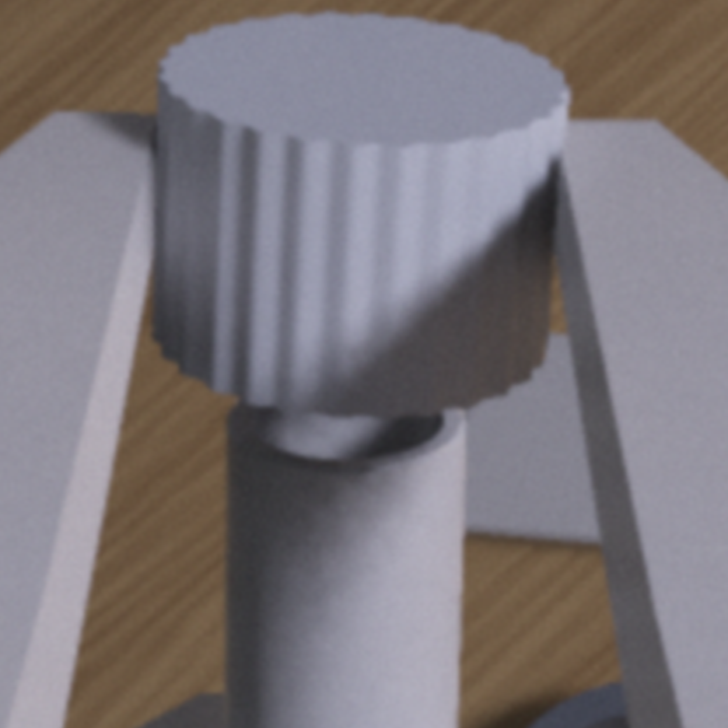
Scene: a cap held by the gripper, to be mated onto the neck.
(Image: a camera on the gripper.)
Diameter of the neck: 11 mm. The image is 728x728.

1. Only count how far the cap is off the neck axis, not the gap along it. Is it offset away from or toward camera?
Toward
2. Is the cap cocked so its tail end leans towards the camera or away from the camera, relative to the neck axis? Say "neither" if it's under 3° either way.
neither
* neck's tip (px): (345,417)
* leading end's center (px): (349,333)
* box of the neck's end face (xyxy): [225, 370, 466, 469]
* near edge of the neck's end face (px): (344,469)
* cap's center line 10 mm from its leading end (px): (361,111)
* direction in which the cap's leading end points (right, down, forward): [-0.05, 0.93, 0.35]
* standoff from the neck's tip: 7.0 mm
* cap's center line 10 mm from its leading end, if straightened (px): (353,109)
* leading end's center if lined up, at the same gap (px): (348,274)
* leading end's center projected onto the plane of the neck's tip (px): (347,483)
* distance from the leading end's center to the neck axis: 6.9 mm
